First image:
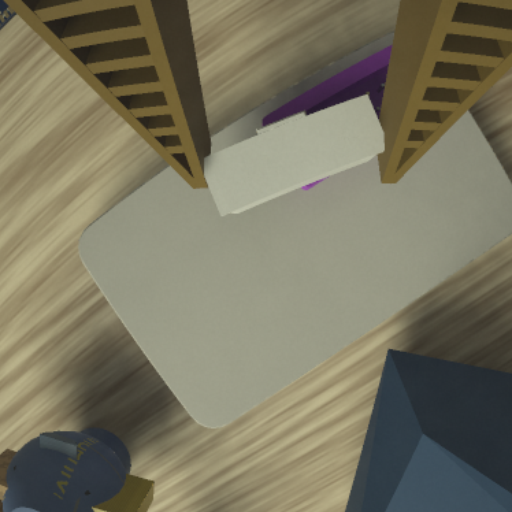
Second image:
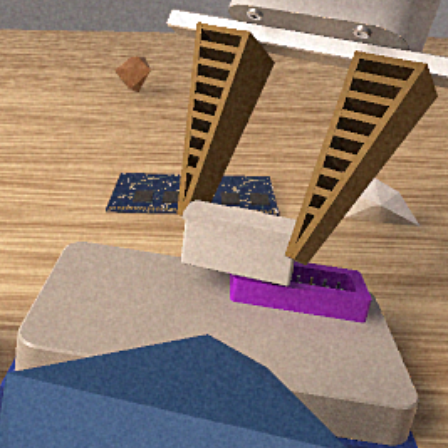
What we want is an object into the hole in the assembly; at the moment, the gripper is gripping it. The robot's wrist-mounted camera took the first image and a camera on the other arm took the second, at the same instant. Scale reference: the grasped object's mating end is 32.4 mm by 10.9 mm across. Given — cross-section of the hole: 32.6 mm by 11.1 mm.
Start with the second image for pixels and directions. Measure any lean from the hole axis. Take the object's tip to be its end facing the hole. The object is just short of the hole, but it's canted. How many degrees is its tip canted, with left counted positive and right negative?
-2.2°
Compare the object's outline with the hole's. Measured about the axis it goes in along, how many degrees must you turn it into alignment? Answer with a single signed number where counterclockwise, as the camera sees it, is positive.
+11.1 degrees
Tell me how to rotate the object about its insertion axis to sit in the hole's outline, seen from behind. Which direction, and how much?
Counterclockwise, 11.1 degrees
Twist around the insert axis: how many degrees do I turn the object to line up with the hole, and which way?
11.1°, counterclockwise
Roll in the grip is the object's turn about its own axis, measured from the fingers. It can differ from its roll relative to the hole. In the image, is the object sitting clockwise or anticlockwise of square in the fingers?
anticlockwise
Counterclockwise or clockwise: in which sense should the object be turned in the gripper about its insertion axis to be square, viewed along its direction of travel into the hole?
Clockwise
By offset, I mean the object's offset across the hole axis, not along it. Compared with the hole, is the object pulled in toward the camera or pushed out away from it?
Pulled in
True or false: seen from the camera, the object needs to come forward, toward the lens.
False
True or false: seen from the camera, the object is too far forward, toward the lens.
True
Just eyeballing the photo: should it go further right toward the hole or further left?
It should go further right.
